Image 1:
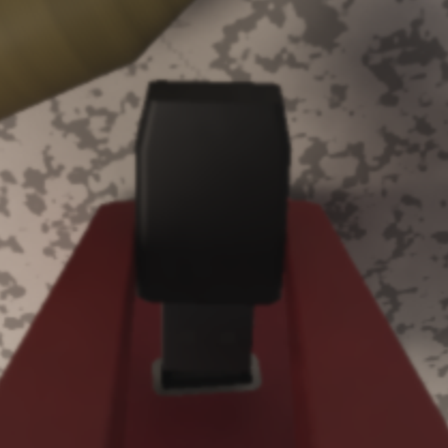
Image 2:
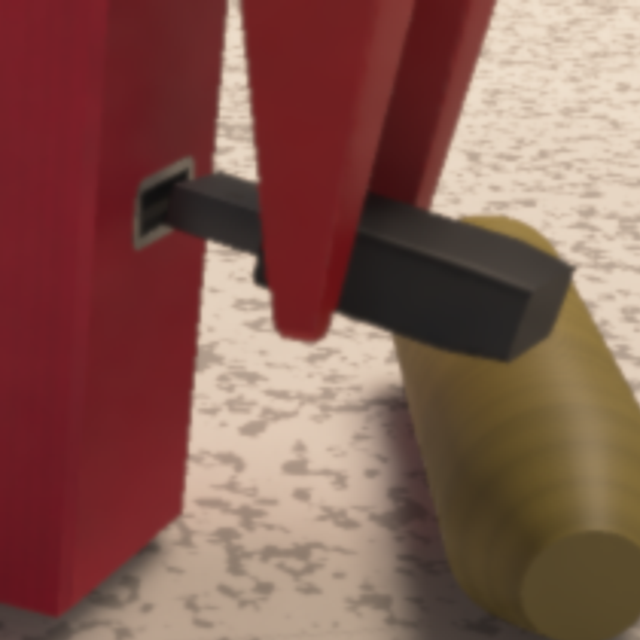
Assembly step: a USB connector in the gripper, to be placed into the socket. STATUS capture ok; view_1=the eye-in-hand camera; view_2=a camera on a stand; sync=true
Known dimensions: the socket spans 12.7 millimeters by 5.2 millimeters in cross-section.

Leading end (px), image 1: x=206, y=362
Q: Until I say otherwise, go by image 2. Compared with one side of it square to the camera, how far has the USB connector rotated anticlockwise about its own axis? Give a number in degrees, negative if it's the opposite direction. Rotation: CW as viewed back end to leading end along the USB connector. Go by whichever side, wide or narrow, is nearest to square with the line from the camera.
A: 14
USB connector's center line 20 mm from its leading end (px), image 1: x=210, y=233
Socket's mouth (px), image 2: x=163, y=202
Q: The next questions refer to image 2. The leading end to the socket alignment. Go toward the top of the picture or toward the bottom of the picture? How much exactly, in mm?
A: 0.9 mm down
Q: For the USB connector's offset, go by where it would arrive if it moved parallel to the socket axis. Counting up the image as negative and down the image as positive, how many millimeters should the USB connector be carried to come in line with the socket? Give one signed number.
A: +0.9 mm
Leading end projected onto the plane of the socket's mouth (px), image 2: x=164, y=193
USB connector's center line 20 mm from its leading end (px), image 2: x=364, y=254
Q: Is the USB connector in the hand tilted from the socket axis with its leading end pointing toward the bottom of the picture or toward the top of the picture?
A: Up
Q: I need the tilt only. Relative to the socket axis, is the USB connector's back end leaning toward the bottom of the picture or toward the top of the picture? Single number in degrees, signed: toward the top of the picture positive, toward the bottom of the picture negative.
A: -9
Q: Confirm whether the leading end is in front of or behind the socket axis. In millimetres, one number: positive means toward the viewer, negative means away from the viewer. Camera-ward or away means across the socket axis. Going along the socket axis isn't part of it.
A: 0.2
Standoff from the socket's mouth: 3.1 mm
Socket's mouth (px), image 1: x=206, y=373
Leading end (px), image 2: x=191, y=197
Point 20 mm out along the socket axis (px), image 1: x=205, y=261
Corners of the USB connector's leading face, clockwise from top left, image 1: x=163, y=351, x=249, y=353, x=251, y=373, x=161, y=371
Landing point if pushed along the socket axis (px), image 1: x=206, y=378
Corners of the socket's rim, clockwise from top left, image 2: x=140, y=191, x=189, y=165, x=185, y=212, x=137, y=240
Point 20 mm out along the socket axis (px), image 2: x=342, y=229
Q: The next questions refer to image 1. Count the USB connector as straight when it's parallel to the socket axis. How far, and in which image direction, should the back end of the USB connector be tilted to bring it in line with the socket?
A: 2° to the left
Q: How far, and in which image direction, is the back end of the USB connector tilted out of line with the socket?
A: 2° to the right
